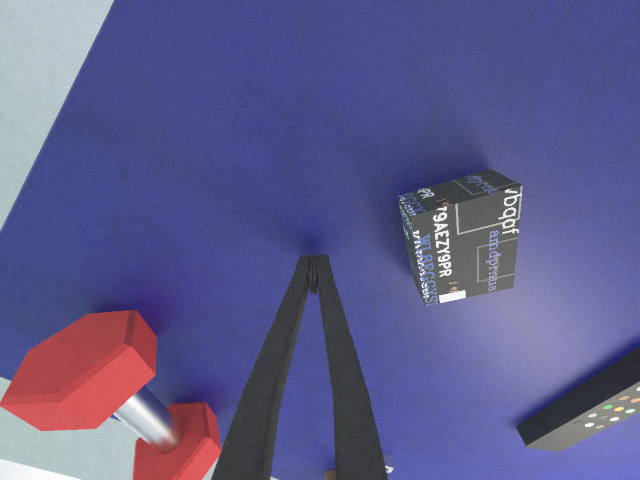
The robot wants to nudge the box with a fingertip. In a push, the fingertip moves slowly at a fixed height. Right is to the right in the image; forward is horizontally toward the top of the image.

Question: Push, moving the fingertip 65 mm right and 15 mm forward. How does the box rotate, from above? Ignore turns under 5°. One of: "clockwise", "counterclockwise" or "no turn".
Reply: no turn
